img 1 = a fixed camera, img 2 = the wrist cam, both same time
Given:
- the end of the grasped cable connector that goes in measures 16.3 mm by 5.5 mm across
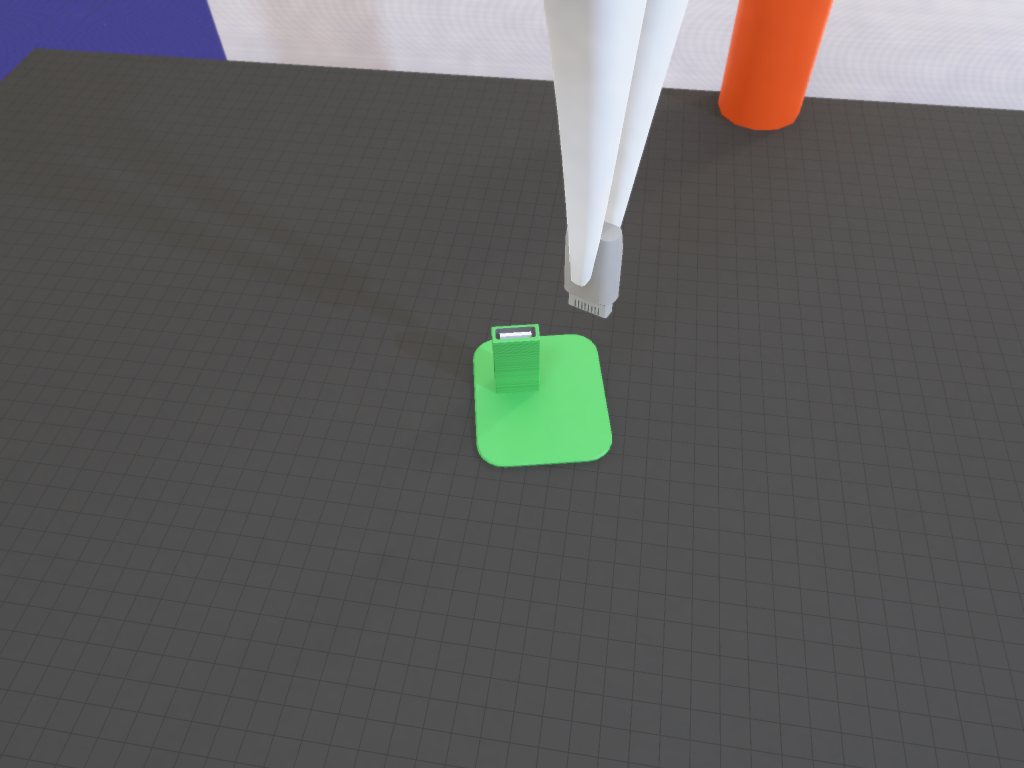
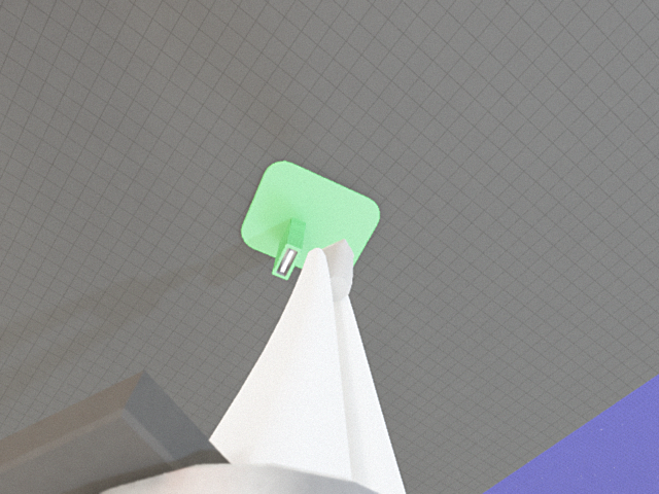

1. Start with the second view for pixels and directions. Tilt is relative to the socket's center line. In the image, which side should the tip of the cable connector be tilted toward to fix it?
Left
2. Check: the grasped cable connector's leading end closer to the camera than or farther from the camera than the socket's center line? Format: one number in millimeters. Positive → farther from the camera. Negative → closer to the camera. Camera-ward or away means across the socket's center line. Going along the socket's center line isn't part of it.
-22.6
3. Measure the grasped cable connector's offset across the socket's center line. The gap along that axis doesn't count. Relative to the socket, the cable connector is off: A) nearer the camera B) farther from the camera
A
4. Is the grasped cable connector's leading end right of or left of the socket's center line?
right
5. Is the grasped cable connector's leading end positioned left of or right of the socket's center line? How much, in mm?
20.4 mm right
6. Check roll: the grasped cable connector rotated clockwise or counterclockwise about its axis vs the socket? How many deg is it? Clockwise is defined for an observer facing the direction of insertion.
36 degrees clockwise
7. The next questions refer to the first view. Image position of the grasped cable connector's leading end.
(590, 307)
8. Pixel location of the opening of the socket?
(515, 332)
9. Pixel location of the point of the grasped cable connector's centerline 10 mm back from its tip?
(591, 287)
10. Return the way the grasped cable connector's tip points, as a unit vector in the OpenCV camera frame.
[0.03, 0.67, 0.75]
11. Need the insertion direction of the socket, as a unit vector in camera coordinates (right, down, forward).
[0.03, 0.61, 0.79]
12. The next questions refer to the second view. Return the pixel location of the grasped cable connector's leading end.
(331, 250)
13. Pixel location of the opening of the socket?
(286, 262)
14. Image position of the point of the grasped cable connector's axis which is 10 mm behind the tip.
(329, 260)
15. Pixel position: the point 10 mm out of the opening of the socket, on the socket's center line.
(284, 272)
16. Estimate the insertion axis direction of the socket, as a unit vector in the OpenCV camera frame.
[0.01, -0.45, 0.89]
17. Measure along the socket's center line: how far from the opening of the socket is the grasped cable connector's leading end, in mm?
25.3 mm
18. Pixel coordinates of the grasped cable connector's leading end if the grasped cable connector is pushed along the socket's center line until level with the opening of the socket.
(331, 227)
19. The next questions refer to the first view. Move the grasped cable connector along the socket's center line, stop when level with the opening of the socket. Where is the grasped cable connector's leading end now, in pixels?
(586, 350)
